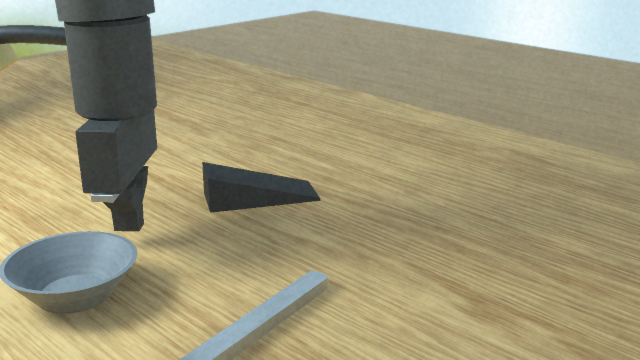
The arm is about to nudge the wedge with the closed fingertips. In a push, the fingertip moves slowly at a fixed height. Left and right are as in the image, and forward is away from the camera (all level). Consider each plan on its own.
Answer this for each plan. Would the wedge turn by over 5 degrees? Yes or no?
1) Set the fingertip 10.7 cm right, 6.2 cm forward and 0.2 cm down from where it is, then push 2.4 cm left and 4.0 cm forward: Yes
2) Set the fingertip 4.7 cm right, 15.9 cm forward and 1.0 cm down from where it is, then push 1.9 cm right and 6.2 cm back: Yes
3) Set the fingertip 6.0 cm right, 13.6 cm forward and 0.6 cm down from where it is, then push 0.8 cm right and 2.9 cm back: Yes
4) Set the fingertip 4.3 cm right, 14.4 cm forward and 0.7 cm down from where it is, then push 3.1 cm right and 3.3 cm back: Yes
